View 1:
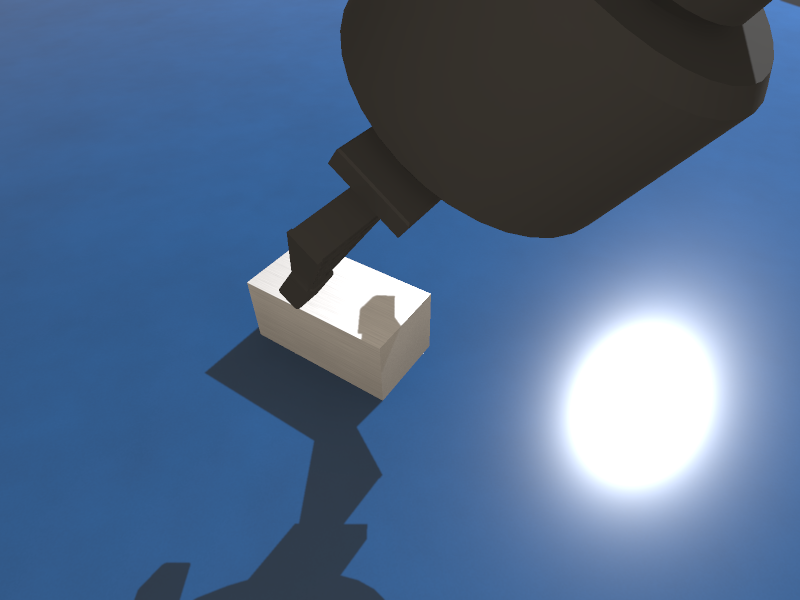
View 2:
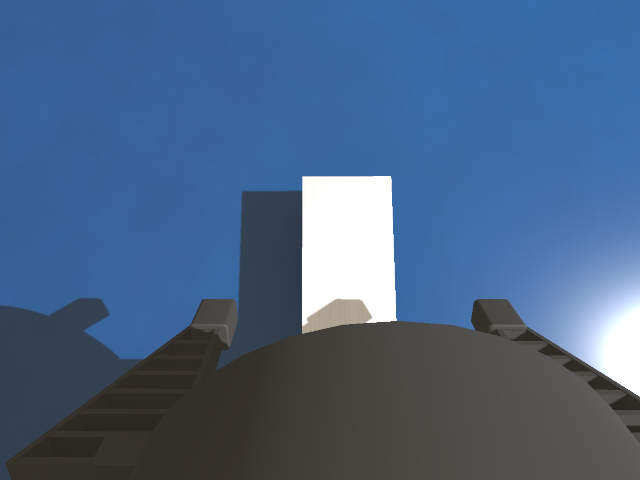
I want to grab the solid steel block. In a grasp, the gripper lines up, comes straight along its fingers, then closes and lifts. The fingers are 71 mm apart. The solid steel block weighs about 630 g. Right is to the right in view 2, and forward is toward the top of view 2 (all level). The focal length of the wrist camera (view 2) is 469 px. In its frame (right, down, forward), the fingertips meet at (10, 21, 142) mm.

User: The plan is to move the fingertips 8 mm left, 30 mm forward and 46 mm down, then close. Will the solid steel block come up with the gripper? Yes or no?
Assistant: Yes
